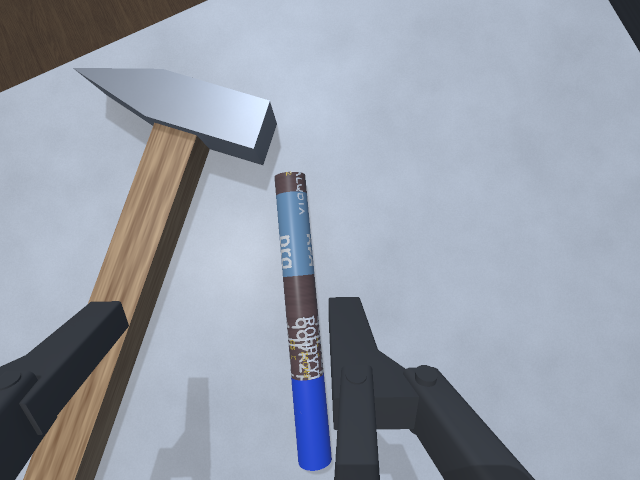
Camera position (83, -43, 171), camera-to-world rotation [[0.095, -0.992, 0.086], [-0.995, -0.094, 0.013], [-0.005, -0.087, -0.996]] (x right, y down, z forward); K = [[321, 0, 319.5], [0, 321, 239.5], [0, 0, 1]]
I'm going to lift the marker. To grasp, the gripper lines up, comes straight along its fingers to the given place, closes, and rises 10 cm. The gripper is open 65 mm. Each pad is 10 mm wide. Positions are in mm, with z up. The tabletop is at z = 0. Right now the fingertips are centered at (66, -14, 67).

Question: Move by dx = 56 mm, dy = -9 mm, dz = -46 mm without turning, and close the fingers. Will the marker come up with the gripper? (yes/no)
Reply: no

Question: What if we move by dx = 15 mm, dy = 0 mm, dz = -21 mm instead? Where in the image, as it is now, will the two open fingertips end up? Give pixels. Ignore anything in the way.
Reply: (164, 267) and (331, 264)

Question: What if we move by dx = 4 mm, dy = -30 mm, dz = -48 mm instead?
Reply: (252, 297) and (390, 294)

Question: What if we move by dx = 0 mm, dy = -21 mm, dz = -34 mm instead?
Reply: (222, 307) and (376, 304)

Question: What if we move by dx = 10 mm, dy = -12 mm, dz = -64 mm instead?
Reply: (225, 280) and (350, 278)
